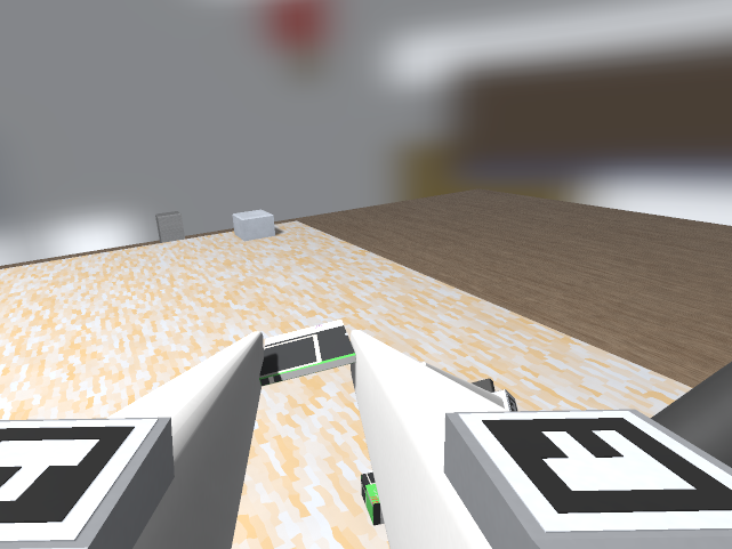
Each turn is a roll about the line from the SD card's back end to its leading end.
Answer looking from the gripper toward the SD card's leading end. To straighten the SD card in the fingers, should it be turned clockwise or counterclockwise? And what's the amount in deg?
clockwise, 13°
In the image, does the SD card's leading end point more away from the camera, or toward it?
away
